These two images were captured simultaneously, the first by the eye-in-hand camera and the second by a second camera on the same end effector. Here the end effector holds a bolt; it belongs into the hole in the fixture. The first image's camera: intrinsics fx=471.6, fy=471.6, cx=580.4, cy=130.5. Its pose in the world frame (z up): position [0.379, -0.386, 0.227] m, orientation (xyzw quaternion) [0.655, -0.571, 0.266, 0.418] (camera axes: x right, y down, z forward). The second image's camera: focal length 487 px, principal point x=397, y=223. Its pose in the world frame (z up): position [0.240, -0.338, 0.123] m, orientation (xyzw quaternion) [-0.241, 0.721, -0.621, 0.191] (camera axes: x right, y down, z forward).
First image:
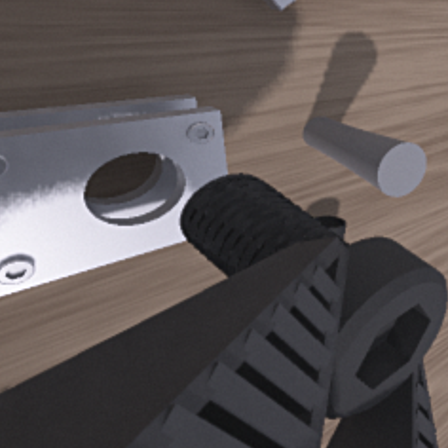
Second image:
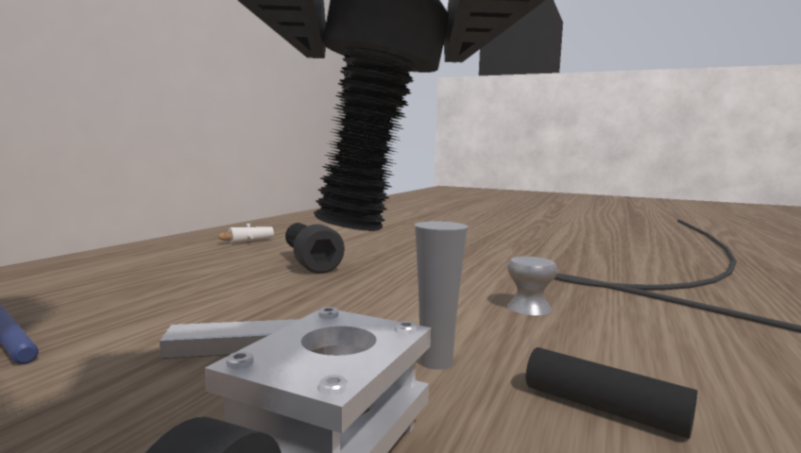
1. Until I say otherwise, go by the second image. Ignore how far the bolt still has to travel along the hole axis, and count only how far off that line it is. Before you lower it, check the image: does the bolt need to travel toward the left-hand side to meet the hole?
Yes
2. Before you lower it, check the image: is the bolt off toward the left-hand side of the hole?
No
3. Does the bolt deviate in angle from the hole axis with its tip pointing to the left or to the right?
Left
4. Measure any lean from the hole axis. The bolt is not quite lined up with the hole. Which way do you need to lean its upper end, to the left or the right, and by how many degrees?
To the left, 10°
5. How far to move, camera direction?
8.6 mm toward the camera.
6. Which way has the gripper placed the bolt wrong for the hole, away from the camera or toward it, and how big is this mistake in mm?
Away from the camera, 8.6 mm.
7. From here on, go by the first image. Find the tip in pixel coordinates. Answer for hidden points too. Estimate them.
x=226, y=208
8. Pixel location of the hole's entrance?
x=138, y=189
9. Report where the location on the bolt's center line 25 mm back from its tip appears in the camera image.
x=287, y=258
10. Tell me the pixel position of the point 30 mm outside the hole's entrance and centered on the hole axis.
x=183, y=228
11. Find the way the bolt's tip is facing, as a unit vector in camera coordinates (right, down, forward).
[-0.84, -0.38, 0.39]
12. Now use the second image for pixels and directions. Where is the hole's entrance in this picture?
x=339, y=339
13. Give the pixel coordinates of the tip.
x=348, y=222
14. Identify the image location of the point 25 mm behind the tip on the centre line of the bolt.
x=365, y=132
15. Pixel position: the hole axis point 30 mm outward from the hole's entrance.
x=339, y=229
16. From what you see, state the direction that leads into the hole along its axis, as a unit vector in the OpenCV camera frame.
[-0.02, 0.99, 0.16]
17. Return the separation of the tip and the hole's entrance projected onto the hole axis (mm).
30.6
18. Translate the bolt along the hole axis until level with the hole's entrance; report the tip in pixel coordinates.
x=347, y=327
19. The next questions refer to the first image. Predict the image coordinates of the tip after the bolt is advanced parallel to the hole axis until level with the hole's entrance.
x=177, y=172
